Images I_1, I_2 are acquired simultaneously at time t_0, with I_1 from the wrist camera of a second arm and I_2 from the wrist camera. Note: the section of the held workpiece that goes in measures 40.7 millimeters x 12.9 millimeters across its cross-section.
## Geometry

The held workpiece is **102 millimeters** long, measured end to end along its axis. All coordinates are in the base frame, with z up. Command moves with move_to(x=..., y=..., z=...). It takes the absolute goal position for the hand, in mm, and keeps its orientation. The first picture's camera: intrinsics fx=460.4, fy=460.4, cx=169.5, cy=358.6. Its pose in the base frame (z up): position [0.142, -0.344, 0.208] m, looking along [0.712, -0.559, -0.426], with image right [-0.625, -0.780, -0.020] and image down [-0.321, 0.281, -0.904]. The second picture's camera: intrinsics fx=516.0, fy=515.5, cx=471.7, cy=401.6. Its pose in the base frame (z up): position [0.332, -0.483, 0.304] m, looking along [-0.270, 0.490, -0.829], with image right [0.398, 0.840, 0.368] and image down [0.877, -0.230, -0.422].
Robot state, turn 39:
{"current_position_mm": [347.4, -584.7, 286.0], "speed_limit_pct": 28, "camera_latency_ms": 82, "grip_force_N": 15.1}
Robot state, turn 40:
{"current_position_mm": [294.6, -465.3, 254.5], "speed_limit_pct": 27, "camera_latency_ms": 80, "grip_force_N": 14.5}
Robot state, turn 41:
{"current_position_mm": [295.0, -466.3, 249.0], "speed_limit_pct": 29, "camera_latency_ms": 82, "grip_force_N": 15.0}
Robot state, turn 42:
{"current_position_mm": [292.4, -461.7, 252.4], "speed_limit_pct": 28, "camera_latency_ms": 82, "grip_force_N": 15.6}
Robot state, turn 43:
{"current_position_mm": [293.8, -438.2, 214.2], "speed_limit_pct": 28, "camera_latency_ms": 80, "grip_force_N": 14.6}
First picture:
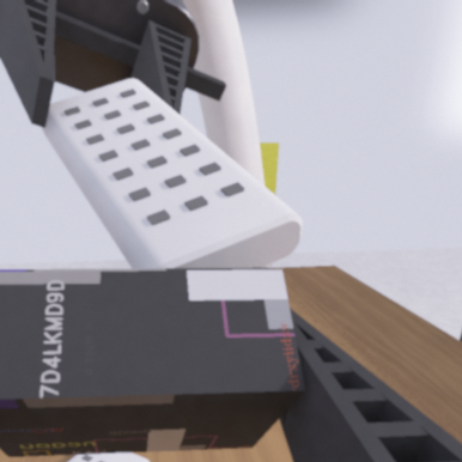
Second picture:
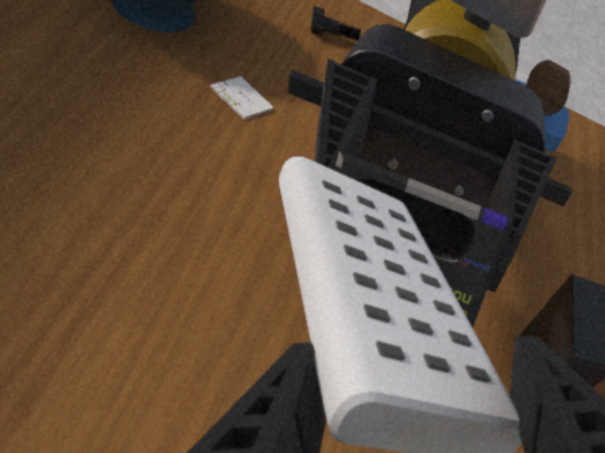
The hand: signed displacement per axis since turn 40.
[-0.8, 27.1, -40.3]

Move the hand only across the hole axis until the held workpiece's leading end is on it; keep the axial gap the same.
move_to(x=305.8, y=-420.5, z=214.7)
